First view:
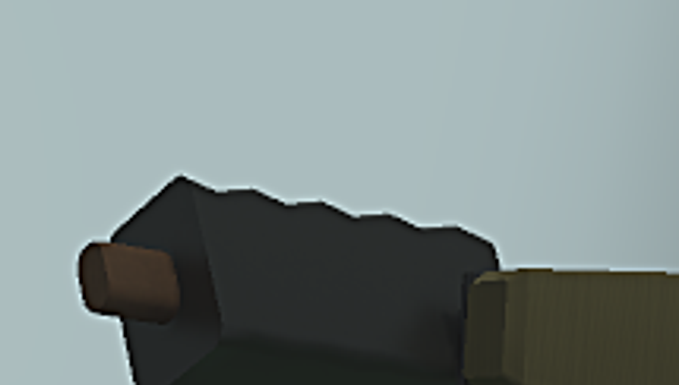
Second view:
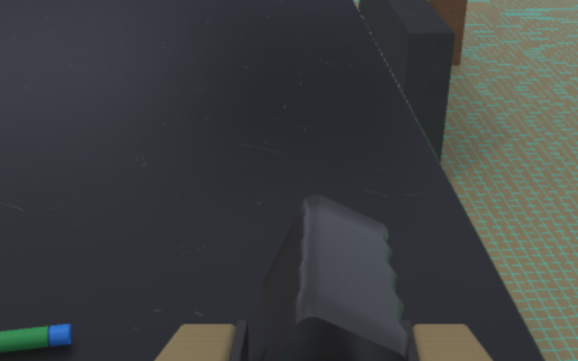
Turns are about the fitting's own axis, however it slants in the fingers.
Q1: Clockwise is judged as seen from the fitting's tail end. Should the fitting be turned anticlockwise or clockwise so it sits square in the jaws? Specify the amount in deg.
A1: 26° anticlockwise

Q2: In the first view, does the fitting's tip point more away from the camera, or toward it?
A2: toward

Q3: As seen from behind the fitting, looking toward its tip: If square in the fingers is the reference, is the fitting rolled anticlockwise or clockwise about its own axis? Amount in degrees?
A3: 26° clockwise

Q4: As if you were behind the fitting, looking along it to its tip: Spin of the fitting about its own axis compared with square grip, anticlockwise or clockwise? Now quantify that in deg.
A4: 26° clockwise

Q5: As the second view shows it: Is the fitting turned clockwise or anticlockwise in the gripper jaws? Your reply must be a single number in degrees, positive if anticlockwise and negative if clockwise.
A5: -26
